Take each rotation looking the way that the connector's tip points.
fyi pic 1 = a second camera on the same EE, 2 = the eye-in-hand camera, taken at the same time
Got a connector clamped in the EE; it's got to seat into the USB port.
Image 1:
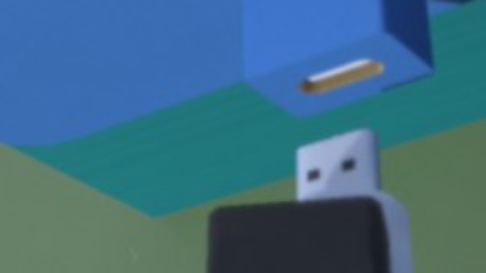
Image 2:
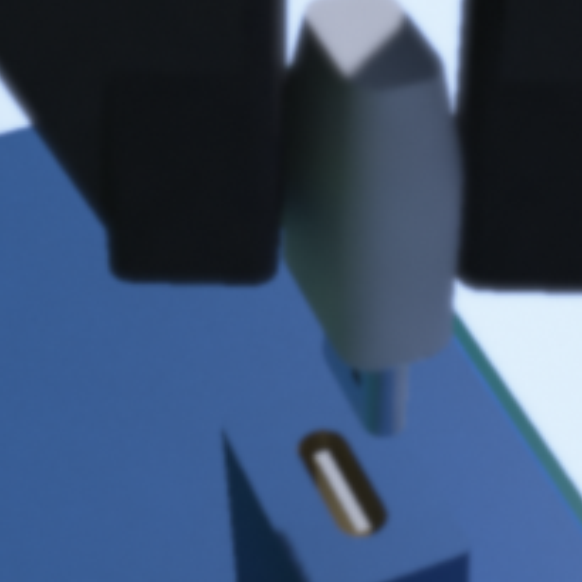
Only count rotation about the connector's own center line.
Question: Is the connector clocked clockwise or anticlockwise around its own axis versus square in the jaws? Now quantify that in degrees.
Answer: 24° anticlockwise

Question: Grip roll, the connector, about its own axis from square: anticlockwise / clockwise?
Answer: anticlockwise
